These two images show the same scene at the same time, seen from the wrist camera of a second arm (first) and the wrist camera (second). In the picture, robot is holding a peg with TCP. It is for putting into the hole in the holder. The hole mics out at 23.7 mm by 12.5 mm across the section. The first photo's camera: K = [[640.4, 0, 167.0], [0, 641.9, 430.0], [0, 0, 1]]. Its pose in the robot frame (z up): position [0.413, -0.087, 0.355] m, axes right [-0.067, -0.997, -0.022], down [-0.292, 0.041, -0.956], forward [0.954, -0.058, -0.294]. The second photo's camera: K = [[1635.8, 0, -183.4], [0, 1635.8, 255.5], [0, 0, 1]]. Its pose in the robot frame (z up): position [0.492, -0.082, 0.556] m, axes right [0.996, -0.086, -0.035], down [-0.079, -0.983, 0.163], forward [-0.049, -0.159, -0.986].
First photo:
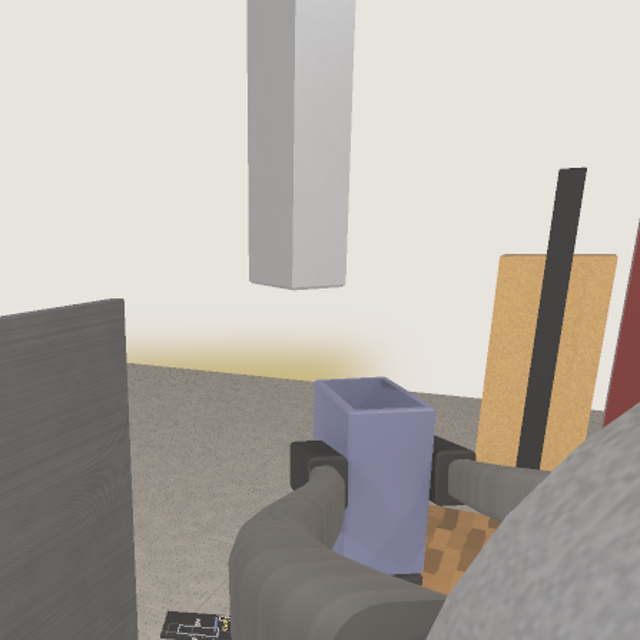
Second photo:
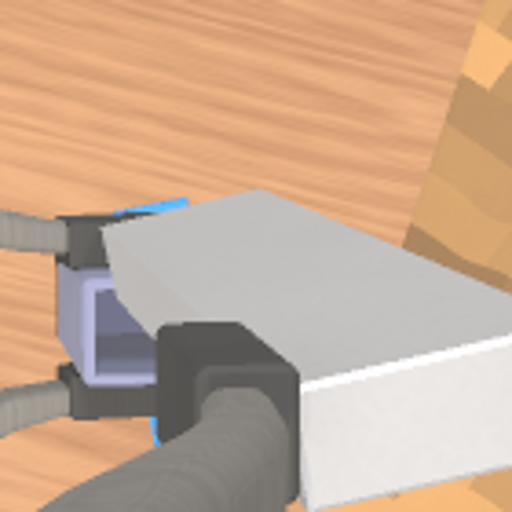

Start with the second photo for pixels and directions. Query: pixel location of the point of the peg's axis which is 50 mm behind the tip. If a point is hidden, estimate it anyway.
(283, 310)
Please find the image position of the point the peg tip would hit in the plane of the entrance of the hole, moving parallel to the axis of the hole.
(158, 223)
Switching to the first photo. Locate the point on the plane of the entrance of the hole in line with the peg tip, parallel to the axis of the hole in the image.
(292, 399)
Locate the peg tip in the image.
(293, 285)
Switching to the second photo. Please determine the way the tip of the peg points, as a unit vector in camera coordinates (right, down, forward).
[0.03, -0.14, 0.99]
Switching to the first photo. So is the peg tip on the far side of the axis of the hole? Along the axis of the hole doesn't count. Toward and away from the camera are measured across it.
no
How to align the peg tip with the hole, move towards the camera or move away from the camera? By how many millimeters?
away, 6.6 mm
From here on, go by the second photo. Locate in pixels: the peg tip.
(187, 243)
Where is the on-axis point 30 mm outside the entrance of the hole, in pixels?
(222, 375)
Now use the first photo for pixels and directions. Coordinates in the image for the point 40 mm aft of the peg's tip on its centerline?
(296, 34)
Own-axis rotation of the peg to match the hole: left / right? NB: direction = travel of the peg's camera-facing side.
left
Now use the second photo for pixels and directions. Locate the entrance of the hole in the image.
(177, 330)
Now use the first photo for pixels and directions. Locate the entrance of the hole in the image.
(369, 392)
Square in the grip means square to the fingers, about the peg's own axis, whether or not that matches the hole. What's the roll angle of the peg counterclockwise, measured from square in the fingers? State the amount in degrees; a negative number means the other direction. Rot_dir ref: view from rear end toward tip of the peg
12
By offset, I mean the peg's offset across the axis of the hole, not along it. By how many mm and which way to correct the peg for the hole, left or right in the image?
14.4 mm right
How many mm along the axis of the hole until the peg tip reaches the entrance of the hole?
21.4 mm
